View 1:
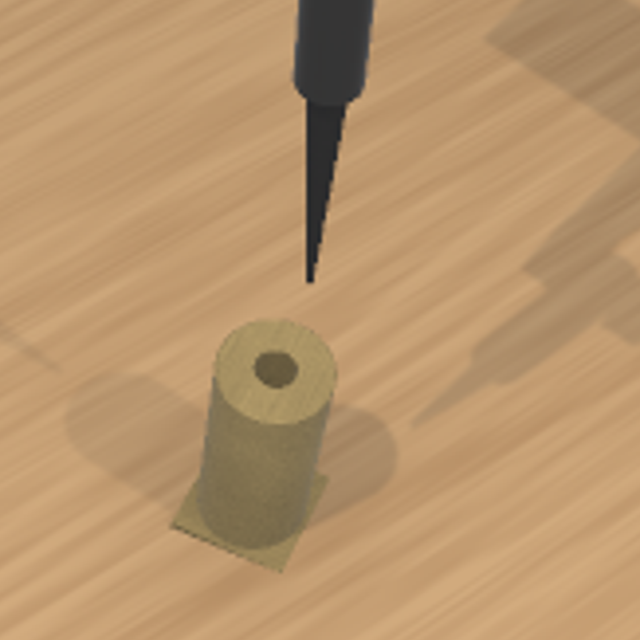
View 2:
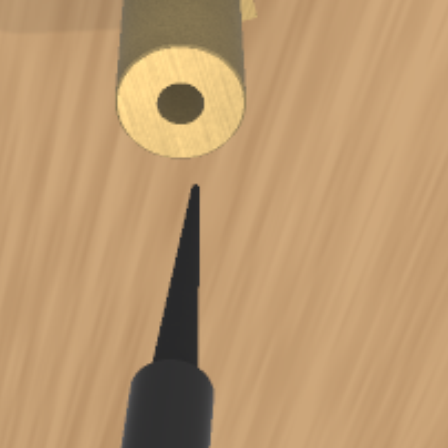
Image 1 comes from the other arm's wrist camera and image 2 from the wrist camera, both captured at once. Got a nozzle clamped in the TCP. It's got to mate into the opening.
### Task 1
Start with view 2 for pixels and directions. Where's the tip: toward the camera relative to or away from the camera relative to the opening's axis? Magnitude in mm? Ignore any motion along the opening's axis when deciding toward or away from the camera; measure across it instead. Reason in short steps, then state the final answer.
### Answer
View 2: tip at [195, 188], opening at [180, 103]
View 1: tip at [309, 281], opening at [276, 369]
Let g be the gap along the axis, d the offset away from view 2's camera, and s the offset to the right in view 2
s ≈ 2.2 mm
In view 2 it looks 11.6 mm out along the axis: 0.49 g + 0.87 d - 0.01 s = 11.6
In view 1 it looks 14.0 mm out along the axis: 0.54 g - 0.72 d - 0.44 s = 14.0
Solving: g = 26.0 mm, d = -1.3 mm
Answer: 1.3 mm toward
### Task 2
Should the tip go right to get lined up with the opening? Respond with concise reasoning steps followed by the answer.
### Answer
Tip at [195, 188], opening at [180, 103]
Gap along the axis ≈ 26.2 mm
Pushed straight in, it lands at [195, 96]
Its miss has a component of 14.7 px right
Scale that way ≈ 6.57 px/mm
Offset = 14.7 / 6.57 = 2.2 mm
Answer: no
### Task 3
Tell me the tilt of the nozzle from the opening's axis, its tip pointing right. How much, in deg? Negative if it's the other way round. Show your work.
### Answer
Tip at [195, 188]
50 mm back along its center line: [168, 424]
If it were straight, that would be at [196, 426]
The difference has a component of 28.5 px left
At about 8.95 px/mm, that's 28.5 / 8.95 = 3.2 mm
Its back end leans asin(3.2 / 50) = 4° that way, so its tip points right
Answer: +4
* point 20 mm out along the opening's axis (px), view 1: [288, 300]
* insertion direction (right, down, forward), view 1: [-0.02, 0.57, 0.82]
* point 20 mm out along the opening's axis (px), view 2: [179, 172]
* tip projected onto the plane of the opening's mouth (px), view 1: [291, 372]
